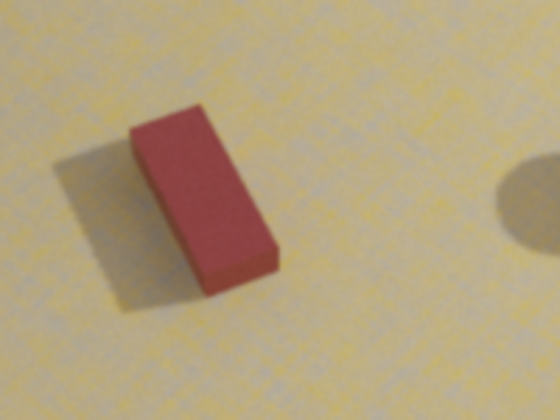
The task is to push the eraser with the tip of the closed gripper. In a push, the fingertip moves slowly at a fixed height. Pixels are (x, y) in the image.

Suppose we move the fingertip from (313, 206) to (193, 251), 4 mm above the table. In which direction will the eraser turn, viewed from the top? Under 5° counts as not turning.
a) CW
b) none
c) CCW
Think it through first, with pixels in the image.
In the image, it goes mostly left.
The center of mass is at (203, 198).
The push's line passes below the center of mass.
Pushing left, below the center of mass, turns it clockwise.
Answer: a
